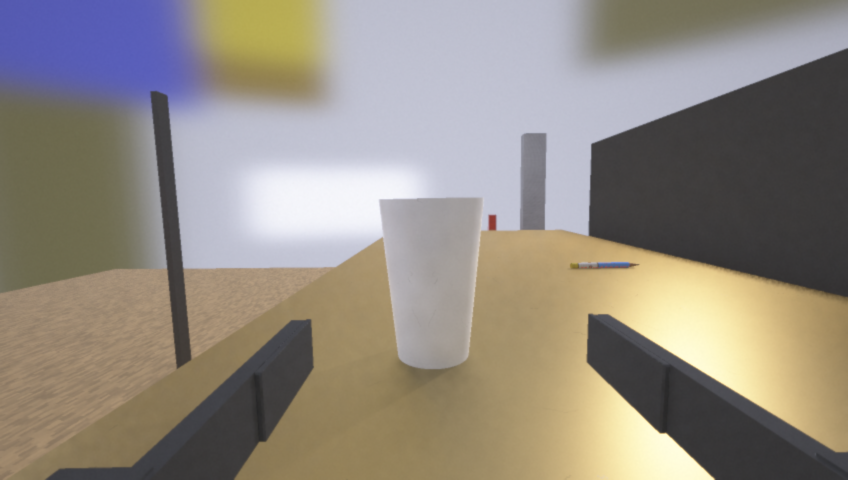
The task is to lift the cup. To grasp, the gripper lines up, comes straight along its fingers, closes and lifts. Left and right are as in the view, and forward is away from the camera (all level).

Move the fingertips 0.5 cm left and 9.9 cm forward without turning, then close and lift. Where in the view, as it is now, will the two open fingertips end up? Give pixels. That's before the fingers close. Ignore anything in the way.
(351, 283) and (511, 280)

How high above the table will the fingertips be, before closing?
5.2 cm

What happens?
It's held firmly, and lifts cleanly.

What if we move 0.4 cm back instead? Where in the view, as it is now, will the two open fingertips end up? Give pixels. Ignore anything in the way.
(309, 347) and (591, 342)

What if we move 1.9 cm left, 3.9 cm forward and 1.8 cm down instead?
(300, 347) and (510, 343)
